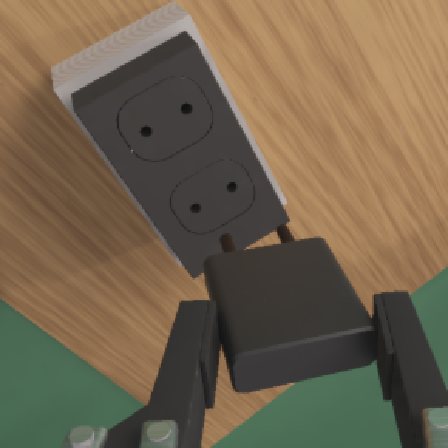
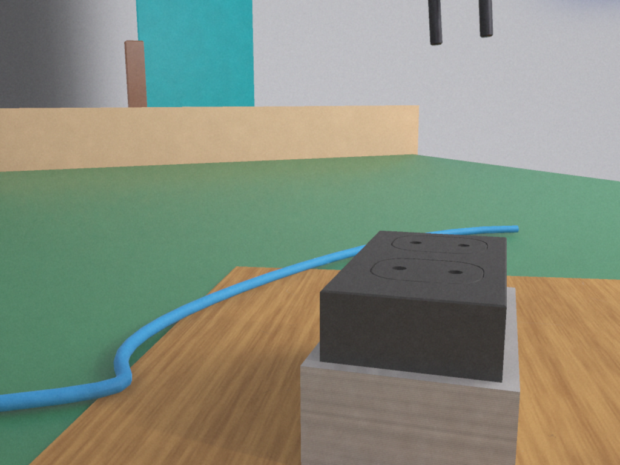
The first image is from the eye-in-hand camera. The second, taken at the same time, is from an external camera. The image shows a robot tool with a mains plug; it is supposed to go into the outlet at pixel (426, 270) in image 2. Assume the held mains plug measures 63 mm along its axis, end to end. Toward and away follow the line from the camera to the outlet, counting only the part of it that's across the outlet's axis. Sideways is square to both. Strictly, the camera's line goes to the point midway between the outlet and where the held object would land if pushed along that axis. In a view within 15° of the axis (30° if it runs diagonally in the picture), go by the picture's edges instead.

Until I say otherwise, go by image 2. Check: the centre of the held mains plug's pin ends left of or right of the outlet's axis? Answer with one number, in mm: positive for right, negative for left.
9
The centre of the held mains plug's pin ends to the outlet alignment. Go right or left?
Left
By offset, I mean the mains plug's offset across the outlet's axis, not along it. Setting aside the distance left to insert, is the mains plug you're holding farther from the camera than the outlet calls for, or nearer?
Farther
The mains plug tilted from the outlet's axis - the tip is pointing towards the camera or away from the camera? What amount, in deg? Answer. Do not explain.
Towards, 0.9°
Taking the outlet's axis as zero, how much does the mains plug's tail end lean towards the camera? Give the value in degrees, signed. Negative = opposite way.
-0.9
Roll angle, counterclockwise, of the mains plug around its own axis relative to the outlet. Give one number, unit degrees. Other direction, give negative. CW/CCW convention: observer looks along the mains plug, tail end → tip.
-22.1
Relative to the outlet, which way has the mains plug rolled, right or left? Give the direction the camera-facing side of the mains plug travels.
Left
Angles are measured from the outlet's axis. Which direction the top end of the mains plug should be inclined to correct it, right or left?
It should be inclined to the right.
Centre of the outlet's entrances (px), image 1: (213, 197)
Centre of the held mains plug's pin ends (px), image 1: (254, 233)
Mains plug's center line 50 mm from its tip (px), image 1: (294, 329)
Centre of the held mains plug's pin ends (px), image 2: (460, 41)
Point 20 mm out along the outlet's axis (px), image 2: (428, 212)
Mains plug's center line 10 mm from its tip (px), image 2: (459, 11)
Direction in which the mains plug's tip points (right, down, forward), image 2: [0.08, 0.98, 0.17]
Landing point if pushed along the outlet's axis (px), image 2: (451, 255)
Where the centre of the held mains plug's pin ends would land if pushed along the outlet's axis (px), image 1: (201, 149)
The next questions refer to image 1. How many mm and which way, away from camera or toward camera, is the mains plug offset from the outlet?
24 mm toward the camera.
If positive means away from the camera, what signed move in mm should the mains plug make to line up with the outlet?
+24 mm
